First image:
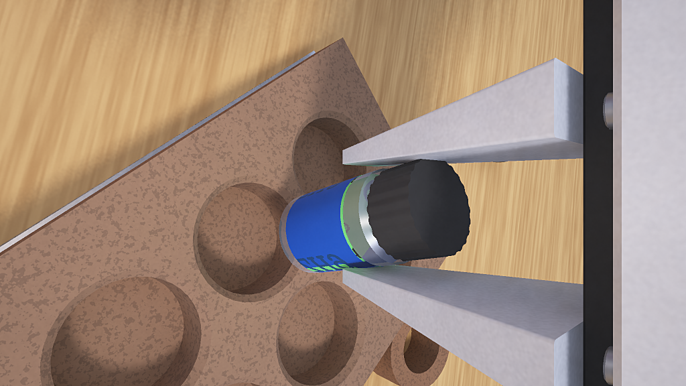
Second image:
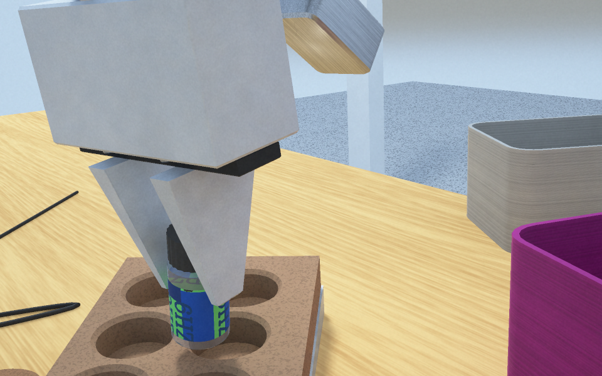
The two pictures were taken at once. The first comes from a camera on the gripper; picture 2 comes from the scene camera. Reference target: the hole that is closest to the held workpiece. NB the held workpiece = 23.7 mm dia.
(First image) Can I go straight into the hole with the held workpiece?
Not yet. Swing the held workpiece's tail end 7° toward the bottom of the picture, pivoting on its leading end. Move the held workpiece 14 mm toward the viewer. Then push it straight in.
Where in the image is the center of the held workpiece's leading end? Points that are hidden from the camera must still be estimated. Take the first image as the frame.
(308, 234)
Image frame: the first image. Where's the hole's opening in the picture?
(255, 237)
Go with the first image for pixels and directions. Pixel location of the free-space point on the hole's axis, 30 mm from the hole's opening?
(316, 237)
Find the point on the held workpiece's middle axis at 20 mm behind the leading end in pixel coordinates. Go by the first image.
(352, 224)
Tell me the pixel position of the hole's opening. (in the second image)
(227, 334)
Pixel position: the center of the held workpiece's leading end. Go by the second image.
(200, 334)
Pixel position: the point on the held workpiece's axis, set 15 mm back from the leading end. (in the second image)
(199, 304)
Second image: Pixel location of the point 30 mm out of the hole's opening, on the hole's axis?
(220, 271)
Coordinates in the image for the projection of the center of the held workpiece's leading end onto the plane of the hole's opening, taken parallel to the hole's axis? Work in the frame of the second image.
(202, 349)
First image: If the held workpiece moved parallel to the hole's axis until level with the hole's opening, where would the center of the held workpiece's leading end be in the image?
(295, 234)
